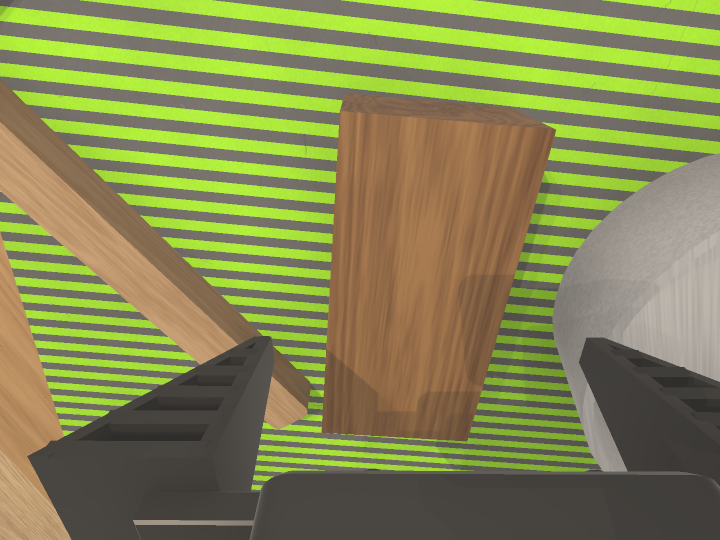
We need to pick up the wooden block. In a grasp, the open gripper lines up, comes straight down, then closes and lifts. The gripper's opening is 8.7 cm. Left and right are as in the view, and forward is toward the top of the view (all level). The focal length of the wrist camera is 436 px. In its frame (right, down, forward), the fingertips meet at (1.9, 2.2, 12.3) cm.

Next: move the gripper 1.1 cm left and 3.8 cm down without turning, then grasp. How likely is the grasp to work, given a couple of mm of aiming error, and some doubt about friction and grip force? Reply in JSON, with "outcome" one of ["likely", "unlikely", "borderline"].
{"outcome": "likely"}

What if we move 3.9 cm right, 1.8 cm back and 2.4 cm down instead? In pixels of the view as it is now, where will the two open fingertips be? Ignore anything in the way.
(400, 347) and (650, 348)

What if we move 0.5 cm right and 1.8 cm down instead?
(297, 312) and (571, 313)

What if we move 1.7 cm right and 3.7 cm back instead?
(335, 439) and (607, 440)
